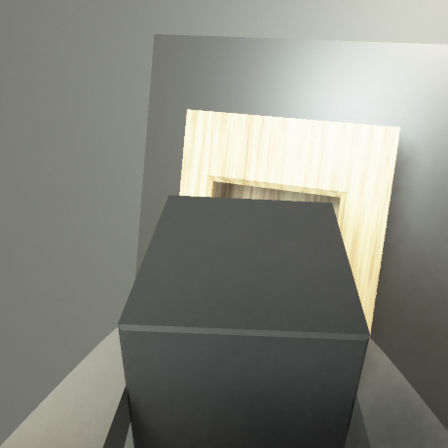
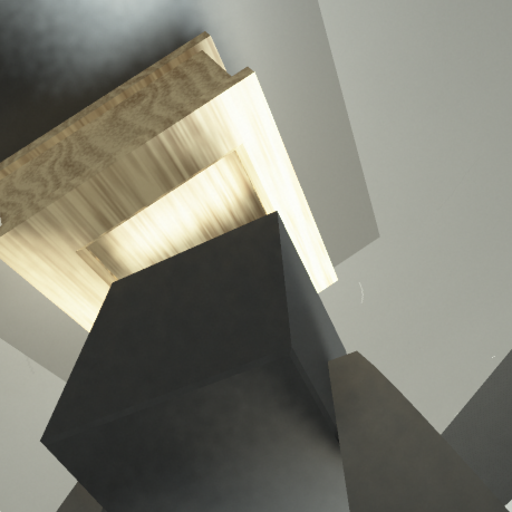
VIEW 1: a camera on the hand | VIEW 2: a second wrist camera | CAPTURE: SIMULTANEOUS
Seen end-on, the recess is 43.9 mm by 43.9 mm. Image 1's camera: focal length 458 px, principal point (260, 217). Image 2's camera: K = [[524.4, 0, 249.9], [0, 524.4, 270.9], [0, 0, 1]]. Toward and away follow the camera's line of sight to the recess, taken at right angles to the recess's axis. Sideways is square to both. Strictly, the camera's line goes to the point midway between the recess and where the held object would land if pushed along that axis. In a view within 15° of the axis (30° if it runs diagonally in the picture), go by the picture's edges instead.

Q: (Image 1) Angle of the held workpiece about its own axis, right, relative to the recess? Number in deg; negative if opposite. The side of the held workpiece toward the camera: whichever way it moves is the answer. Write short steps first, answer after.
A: Across its leading end, its midline runs from (175, 261) to (319, 267)
Matched to the recess, that would run from (175, 261) to (319, 267)
So it's rolled about 0°
Answer: 0

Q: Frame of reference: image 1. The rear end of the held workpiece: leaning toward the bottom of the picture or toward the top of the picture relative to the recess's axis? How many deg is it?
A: down, 29 deg

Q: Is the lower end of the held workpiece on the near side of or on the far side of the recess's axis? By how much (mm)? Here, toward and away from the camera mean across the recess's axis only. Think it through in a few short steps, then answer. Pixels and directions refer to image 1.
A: Image 1: leading end at (247, 264), recess at (265, 254)
Image 2: leading end at (233, 316), recess at (200, 255)
Let g be the gap along the axis, d the offset away from image 1's camera, and s the offset downward in image 1
s ≈ -0.2 mm
In image 1 it looks 5.8 mm out along the axis: 0.32 g + 0.95 d = 5.8
In image 2 it looks 16.9 mm out along the axis: 0.7 g - 0.48 d - 0.53 s = 16.9
Solving: g = 22.9 mm, d = -1.6 mm
Answer: near side, 1.6 mm

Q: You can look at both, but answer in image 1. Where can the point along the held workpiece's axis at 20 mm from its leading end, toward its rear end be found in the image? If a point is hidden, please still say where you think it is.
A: (245, 311)

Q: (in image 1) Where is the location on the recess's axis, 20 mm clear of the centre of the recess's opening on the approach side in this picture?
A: (247, 265)

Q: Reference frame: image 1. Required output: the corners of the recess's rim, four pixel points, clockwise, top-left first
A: (211, 181), (339, 197), (322, 330), (199, 305)

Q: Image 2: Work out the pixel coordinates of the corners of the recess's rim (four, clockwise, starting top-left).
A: (86, 252), (238, 153), (290, 258), (170, 337)

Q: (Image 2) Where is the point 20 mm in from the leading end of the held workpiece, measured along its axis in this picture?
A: (230, 369)

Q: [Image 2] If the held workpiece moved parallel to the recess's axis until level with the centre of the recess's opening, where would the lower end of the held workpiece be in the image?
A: (199, 260)

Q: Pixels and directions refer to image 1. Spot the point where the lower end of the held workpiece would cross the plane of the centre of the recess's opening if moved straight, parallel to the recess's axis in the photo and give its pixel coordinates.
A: (269, 251)
